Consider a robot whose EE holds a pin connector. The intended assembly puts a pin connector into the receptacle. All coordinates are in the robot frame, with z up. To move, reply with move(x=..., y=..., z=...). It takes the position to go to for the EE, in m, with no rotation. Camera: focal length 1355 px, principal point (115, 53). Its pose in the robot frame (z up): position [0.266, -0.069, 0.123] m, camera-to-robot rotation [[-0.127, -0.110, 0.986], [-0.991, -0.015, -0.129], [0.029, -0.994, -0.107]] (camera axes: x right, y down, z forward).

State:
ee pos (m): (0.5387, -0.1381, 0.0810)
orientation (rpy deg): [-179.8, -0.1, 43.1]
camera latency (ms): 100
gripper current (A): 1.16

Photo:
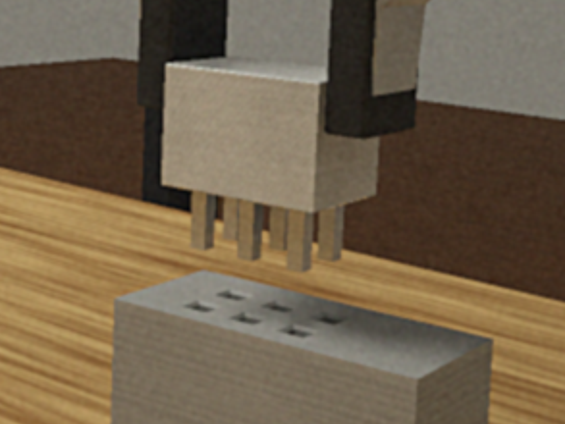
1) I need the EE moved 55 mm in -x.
move(x=0.4837, y=-0.1381, z=0.0810)
